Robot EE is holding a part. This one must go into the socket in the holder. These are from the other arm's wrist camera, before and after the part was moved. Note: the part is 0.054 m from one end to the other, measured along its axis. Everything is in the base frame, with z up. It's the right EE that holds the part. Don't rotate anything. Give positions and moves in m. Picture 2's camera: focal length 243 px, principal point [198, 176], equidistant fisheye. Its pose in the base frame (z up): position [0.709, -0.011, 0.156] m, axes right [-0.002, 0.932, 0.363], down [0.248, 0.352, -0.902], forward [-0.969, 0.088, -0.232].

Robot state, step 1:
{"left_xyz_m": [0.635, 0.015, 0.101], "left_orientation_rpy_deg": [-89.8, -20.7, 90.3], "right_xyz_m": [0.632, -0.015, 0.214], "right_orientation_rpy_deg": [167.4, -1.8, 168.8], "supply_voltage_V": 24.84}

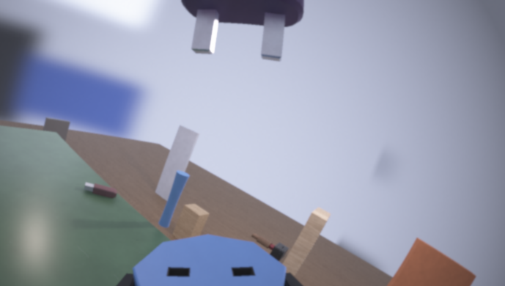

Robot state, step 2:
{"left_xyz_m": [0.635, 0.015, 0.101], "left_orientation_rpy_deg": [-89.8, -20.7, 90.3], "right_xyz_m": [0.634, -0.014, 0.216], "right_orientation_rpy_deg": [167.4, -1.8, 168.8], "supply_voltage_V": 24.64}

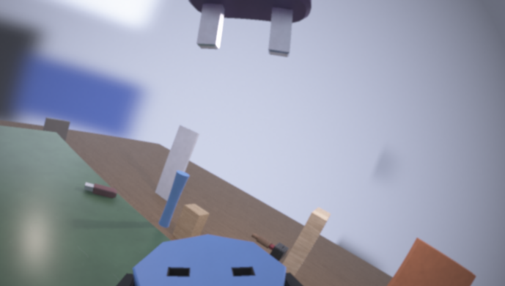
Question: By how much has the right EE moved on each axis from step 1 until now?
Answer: [0.002, 0.001, 0.002]
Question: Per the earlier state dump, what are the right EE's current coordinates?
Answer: [0.634, -0.014, 0.216]
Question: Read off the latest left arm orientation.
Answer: [-89.8, -20.7, 90.3]
